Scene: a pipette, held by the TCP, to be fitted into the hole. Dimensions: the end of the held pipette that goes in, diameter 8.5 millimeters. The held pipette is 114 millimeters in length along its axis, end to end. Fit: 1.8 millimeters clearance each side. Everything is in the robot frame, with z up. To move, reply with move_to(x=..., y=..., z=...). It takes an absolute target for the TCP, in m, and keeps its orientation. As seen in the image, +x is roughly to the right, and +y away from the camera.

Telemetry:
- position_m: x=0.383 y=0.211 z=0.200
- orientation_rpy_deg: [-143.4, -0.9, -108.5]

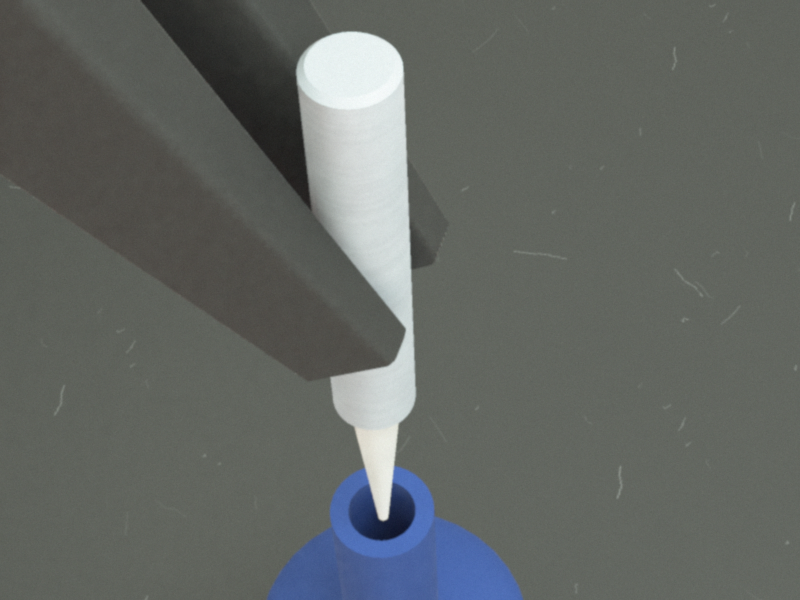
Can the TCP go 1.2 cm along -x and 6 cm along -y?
move_to(x=0.371, y=0.151, z=0.200)
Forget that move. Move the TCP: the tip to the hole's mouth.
move_to(x=0.383, y=0.214, z=0.196)
